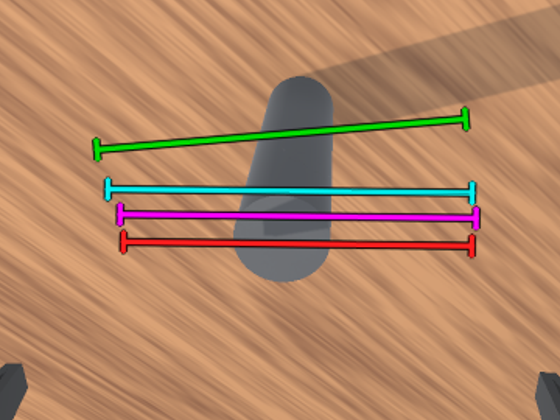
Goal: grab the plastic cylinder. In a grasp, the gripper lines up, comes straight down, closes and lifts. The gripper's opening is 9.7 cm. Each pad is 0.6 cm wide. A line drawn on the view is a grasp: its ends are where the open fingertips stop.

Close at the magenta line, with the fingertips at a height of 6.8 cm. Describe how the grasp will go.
It's held firmly, and lifts cleanly.
